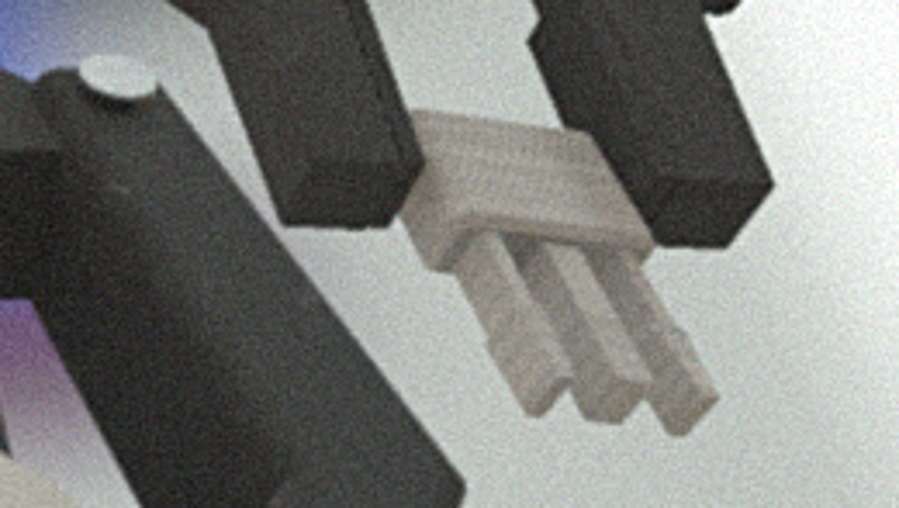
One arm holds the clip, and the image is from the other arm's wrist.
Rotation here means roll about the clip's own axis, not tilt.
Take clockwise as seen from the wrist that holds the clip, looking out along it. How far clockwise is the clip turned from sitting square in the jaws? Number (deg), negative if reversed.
-10
